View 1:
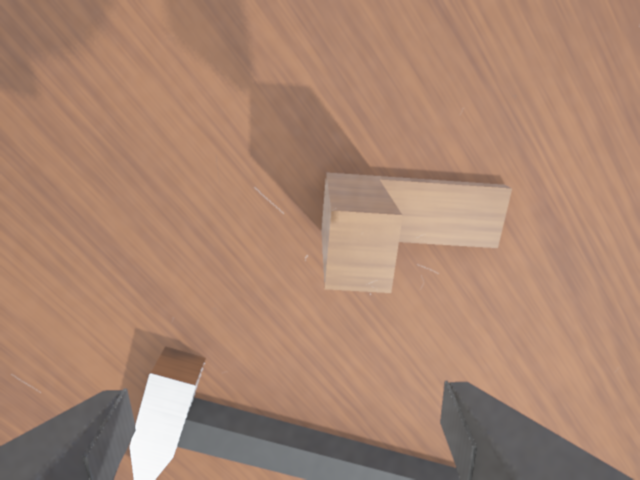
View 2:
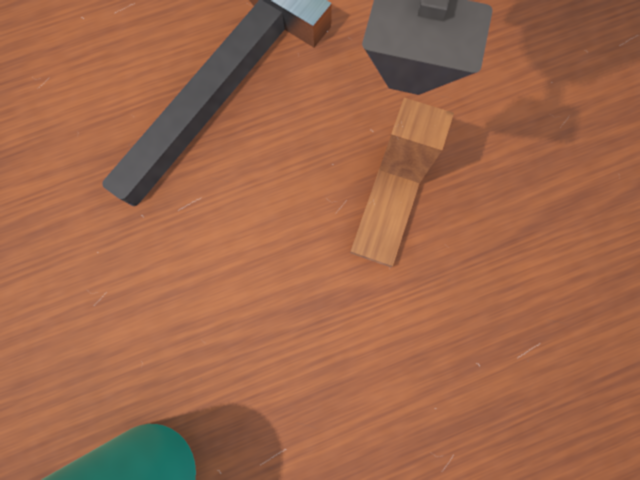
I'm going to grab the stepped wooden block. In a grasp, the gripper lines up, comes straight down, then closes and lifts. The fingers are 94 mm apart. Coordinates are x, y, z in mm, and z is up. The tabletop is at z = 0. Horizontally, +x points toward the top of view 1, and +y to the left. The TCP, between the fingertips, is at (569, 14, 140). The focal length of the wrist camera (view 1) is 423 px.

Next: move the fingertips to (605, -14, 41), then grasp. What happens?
It's held firmly, and lifts cleanly.

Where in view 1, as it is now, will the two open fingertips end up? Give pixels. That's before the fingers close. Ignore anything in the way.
(257, 204) and (448, 200)

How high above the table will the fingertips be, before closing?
41 mm

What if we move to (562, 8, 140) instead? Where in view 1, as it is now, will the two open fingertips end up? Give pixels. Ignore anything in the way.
(153, 428) and (456, 421)

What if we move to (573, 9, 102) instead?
(181, 329) and (425, 323)

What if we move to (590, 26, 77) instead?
(155, 262) and (376, 257)

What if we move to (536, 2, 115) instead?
(203, 428) and (445, 422)

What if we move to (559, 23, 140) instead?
(107, 435) and (408, 428)

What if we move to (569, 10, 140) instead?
(145, 409) and (454, 401)
